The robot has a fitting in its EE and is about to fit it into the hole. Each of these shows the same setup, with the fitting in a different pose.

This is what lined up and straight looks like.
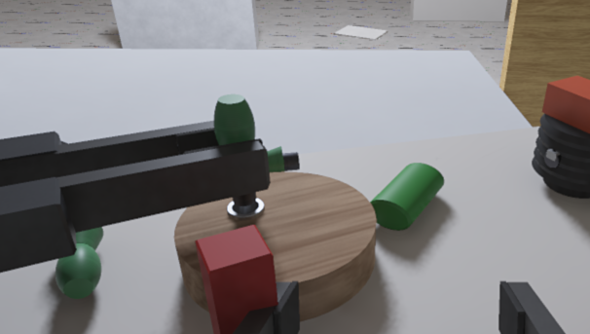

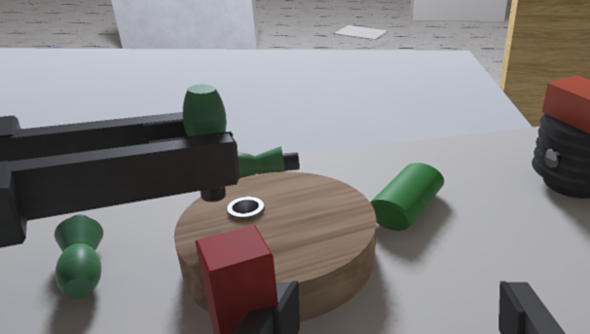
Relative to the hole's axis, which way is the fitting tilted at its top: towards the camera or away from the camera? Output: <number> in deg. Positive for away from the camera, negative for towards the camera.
1
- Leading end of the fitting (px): (213, 196)
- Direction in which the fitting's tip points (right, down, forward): [-0.08, 0.86, 0.50]
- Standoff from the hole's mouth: 8 mm

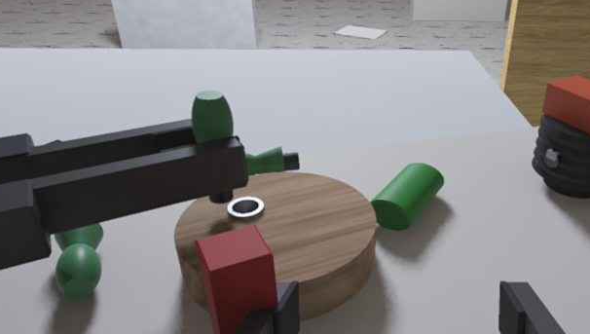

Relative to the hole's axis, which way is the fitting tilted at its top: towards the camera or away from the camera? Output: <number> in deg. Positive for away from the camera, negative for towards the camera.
0
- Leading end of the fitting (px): (221, 198)
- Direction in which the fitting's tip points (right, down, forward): [-0.08, 0.85, 0.51]
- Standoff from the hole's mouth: 4 mm

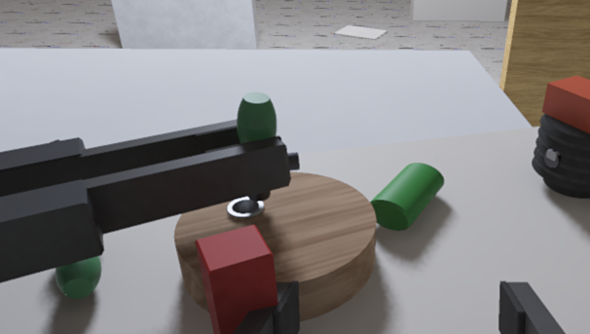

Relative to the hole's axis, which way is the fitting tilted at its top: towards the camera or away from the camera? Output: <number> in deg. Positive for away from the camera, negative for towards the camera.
-4
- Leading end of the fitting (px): (258, 195)
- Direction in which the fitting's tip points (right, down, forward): [-0.14, 0.81, 0.57]
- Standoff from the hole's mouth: 4 mm

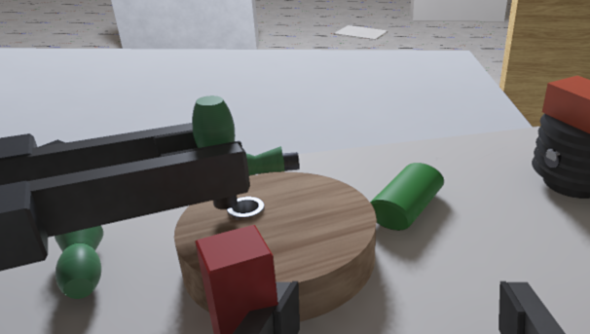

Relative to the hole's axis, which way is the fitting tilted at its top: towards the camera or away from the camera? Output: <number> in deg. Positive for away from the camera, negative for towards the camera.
0
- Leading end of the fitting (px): (225, 203)
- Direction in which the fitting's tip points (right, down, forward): [-0.04, 0.85, 0.53]
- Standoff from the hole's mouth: 3 mm

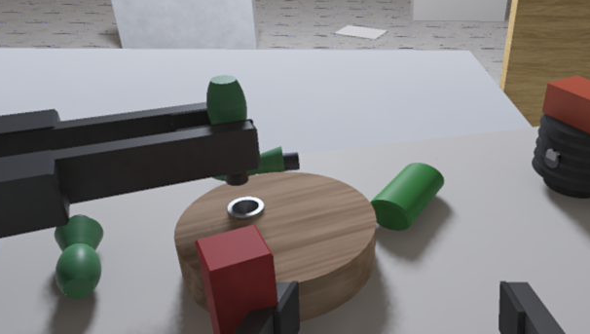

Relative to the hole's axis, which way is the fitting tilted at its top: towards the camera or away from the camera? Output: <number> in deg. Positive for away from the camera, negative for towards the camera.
0
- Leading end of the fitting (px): (237, 180)
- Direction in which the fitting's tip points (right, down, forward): [-0.04, 0.85, 0.53]
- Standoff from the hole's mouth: 7 mm

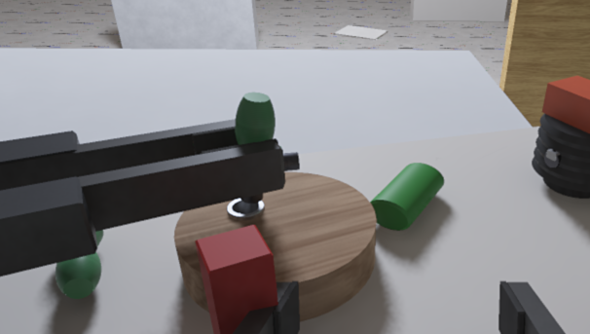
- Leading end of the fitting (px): (251, 197)
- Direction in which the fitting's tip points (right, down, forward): [-0.19, 0.85, 0.50]
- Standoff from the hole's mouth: 3 mm

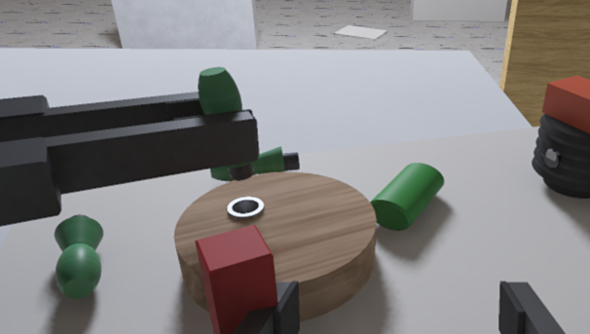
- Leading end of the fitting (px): (242, 175)
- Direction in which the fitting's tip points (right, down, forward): [0.09, 0.84, 0.53]
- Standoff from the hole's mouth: 11 mm
